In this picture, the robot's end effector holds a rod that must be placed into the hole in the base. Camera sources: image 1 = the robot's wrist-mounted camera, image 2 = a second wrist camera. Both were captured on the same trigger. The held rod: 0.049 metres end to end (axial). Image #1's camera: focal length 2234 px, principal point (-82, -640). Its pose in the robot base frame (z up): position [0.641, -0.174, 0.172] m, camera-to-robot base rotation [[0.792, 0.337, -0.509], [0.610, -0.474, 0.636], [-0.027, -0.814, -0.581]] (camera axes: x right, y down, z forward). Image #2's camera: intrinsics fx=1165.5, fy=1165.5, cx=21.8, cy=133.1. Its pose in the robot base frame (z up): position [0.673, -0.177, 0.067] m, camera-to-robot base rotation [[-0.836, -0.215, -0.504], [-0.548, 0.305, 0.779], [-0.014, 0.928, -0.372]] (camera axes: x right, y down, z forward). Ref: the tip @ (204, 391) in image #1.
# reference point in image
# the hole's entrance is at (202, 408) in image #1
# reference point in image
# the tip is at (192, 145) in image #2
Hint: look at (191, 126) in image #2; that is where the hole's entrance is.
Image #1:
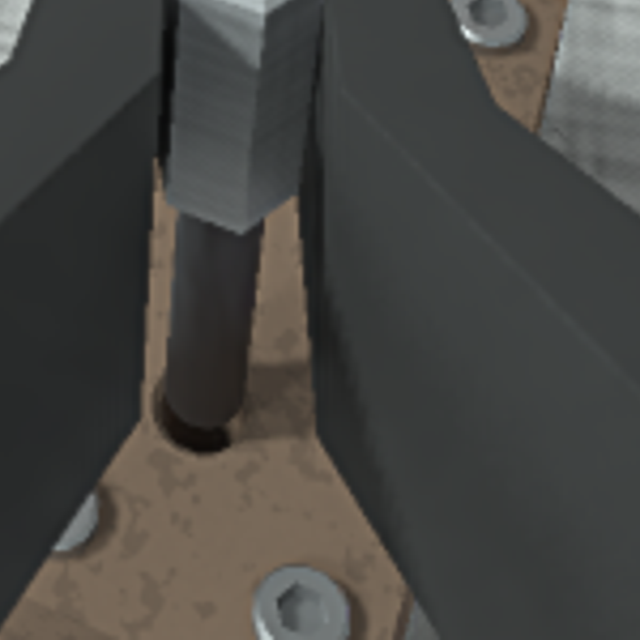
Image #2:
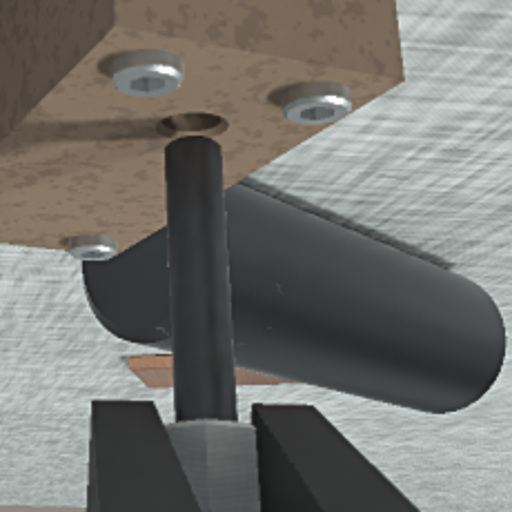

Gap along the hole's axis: 2 mm
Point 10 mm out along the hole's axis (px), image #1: (209, 325)
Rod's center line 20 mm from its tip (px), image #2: (202, 351)
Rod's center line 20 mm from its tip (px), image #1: (219, 228)
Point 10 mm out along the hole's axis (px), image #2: (196, 225)
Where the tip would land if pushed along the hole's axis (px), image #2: (191, 127)
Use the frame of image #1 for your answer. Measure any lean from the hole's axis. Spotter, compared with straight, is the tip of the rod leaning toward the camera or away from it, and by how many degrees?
Away from the camera, 2°
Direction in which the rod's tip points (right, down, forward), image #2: [0.01, -0.91, 0.41]
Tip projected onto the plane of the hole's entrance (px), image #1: (202, 406)
